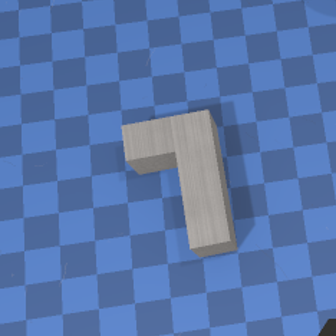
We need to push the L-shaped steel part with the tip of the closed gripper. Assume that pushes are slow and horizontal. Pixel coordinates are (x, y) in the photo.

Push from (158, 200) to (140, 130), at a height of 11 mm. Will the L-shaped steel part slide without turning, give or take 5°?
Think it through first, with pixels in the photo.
In the photo, it goes mostly up.
The center of mass is at (191, 173).
The push's line passes left of the center of mass.
Pushing up, left of the center of mass, turns it clockwise.
Answer: No
